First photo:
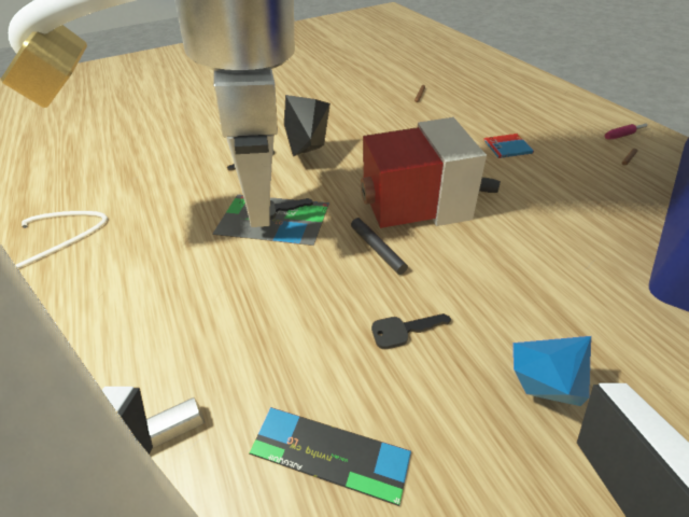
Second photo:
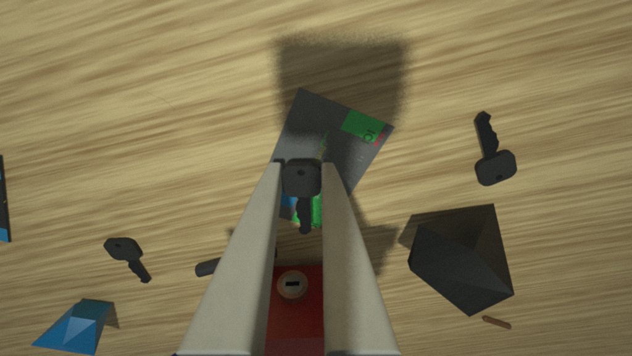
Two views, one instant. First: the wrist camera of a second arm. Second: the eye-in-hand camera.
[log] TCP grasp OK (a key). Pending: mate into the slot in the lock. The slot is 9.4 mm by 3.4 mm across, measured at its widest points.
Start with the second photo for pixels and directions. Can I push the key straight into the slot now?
No. Shift the key 9.8 mm to the left and 8.5 mm nearer to the camera. Then slide it straight in.
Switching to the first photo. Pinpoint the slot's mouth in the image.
(363, 191)
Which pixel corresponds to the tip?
(312, 202)
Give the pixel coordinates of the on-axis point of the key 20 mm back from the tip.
(288, 206)
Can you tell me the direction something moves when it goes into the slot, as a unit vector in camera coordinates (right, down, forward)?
[0.98, -0.18, 0.11]
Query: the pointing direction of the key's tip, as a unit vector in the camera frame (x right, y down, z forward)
[0.98, -0.19, 0.11]
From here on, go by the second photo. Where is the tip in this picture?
(304, 232)
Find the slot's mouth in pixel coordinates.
(292, 283)
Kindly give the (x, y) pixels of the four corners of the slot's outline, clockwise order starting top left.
(285, 281), (299, 281), (299, 285), (285, 286)
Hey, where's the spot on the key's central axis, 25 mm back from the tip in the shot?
(302, 202)
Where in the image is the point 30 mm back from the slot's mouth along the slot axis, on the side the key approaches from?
(289, 256)
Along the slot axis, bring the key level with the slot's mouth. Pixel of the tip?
(305, 271)
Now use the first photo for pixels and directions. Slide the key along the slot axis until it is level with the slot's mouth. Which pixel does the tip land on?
(361, 193)
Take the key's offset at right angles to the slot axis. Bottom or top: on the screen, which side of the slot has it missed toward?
bottom
